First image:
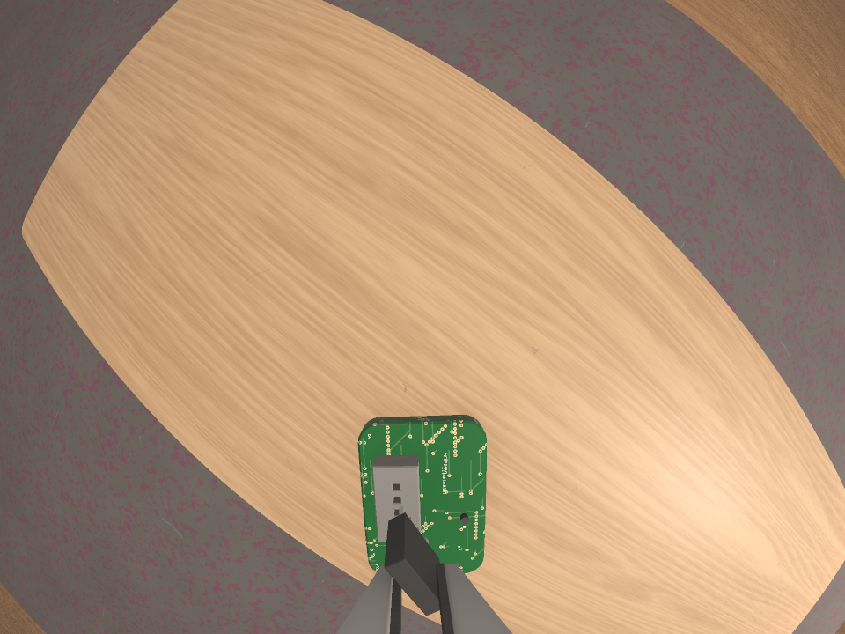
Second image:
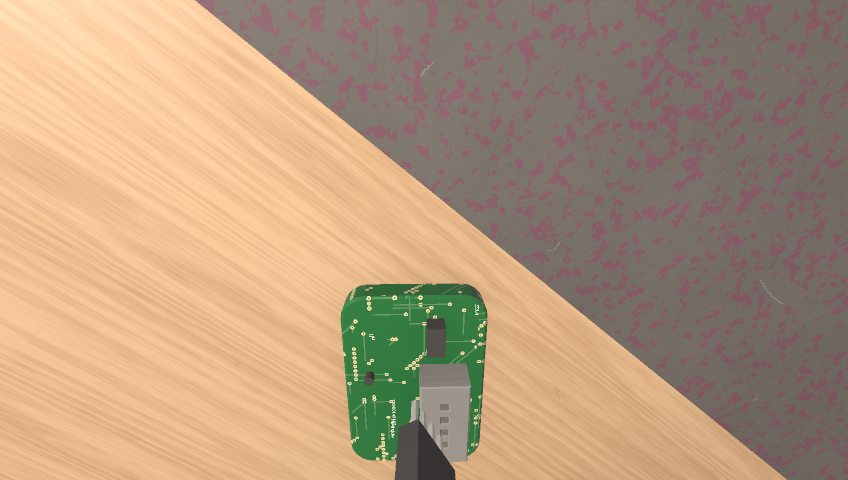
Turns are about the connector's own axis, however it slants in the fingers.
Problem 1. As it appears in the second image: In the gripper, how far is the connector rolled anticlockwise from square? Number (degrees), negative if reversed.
29

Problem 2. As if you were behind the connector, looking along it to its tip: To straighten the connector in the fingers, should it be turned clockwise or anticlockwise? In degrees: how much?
Clockwise, 29 degrees

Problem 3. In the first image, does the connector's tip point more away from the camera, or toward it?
Away
